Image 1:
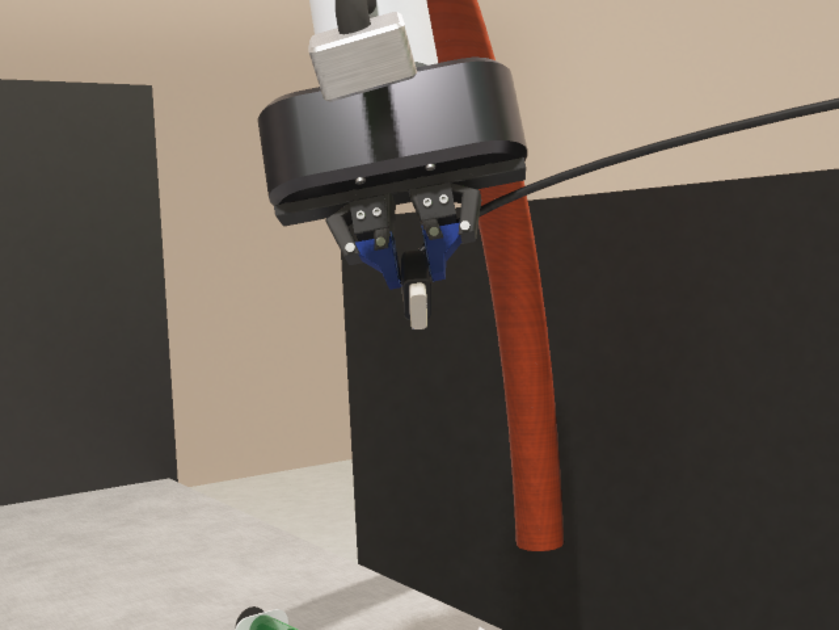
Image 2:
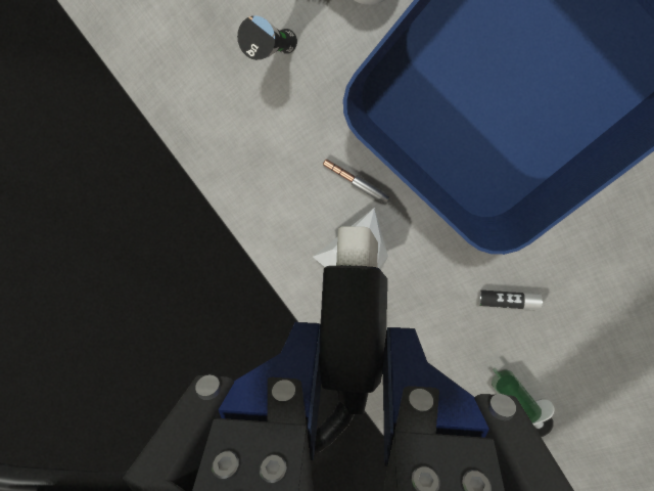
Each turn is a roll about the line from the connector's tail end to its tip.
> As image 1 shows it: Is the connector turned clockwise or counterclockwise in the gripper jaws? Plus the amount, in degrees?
9.4° clockwise
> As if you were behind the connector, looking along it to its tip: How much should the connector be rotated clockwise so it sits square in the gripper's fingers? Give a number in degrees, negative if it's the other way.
9.4
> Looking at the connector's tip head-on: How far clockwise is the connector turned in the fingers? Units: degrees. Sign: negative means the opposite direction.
9.4
